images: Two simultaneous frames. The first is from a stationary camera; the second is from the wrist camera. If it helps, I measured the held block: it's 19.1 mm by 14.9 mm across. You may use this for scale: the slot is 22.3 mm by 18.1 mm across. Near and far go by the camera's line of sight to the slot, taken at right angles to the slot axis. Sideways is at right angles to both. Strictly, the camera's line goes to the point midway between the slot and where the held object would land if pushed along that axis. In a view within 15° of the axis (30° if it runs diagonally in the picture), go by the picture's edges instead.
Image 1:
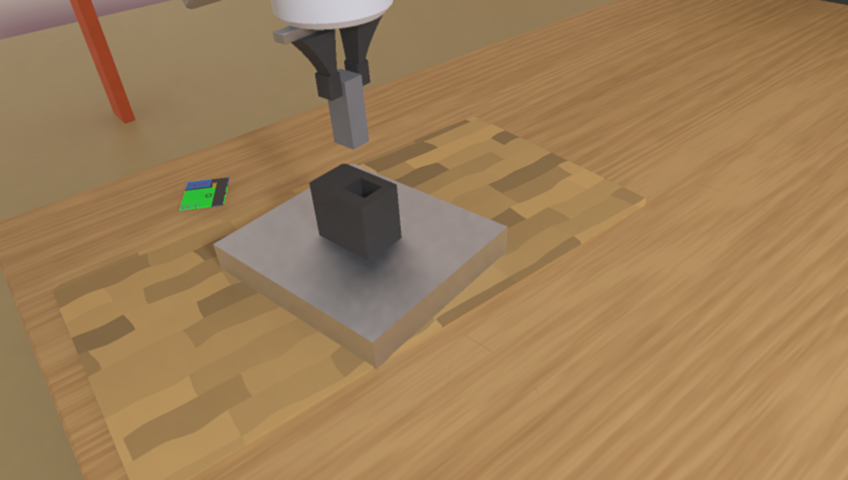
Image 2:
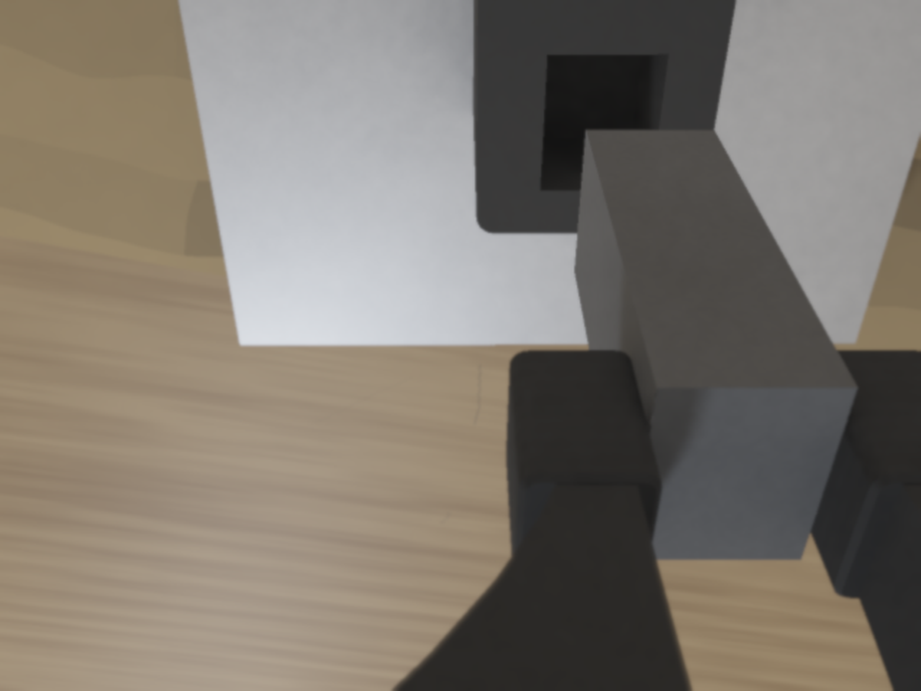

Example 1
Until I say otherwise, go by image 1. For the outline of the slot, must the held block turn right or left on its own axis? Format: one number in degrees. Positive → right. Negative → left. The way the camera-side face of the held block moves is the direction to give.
0

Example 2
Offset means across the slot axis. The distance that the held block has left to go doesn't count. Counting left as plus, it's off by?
3.2 mm

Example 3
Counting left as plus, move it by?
-3.2 mm

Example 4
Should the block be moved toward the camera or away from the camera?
toward the camera

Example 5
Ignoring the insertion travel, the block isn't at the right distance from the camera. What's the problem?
It's too far from the camera.
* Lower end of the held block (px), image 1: (351, 141)
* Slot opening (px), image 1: (362, 187)
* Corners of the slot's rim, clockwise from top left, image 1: (342, 188), (360, 177), (382, 186), (364, 198)
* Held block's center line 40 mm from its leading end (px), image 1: (344, 86)
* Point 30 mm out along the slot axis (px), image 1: (357, 150)
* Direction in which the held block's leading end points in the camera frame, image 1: [0.05, 0.80, 0.60]
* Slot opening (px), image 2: (601, 125)
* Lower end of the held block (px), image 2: (640, 203)
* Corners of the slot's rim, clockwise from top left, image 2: (547, 54), (668, 54), (650, 190), (540, 190)
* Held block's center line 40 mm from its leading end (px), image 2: (713, 418)
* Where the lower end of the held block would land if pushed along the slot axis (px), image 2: (604, 95)
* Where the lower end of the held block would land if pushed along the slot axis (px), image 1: (357, 185)
